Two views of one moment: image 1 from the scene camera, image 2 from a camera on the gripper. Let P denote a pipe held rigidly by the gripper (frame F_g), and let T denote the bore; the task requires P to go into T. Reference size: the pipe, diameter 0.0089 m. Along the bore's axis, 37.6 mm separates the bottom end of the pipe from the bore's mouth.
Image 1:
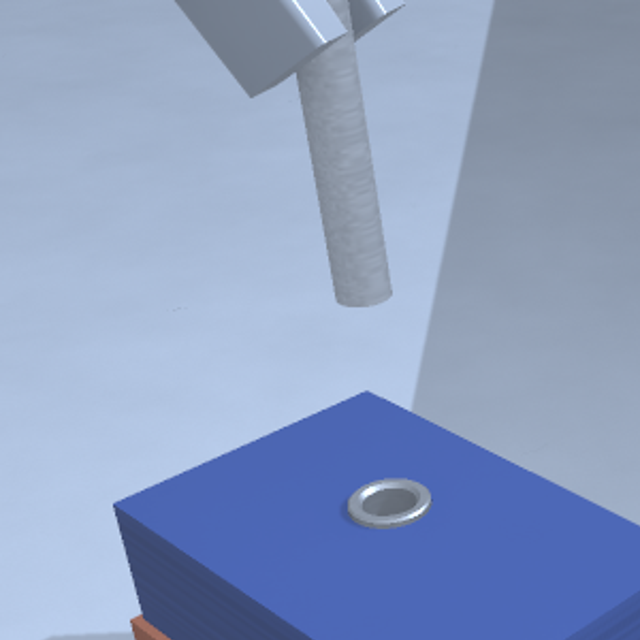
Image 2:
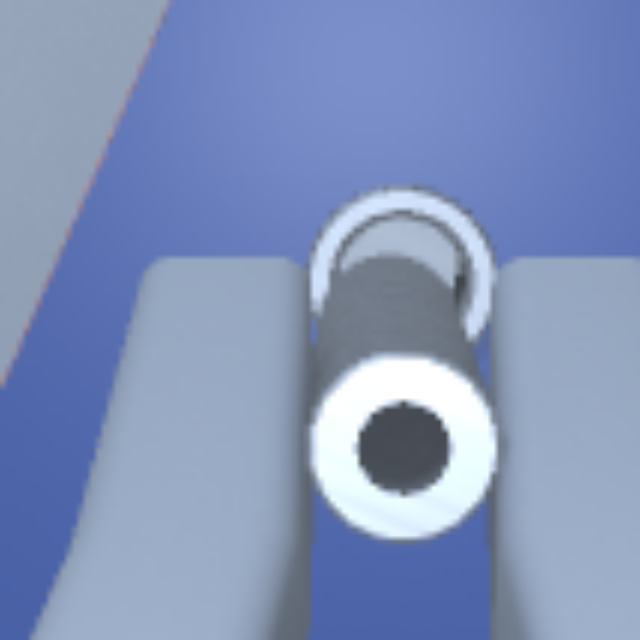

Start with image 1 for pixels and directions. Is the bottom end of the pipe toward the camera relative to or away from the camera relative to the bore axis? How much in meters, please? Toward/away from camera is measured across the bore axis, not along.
Away, 0.001 m
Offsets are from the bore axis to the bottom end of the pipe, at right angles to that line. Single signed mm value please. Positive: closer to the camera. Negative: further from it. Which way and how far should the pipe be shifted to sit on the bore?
1
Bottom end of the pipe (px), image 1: (364,295)
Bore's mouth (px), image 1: (389,498)
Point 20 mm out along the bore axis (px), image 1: (374,396)
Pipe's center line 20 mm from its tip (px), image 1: (344,173)
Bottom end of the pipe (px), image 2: (388,325)
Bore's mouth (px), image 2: (402,283)
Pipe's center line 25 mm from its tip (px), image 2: (394,372)
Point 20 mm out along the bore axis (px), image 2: (404,303)
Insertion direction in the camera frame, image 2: [0.00, -0.11, 0.99]
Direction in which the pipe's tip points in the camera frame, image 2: [-0.01, -0.13, 0.99]
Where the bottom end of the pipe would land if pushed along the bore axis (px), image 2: (386,284)
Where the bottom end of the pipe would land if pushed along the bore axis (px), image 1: (391,495)
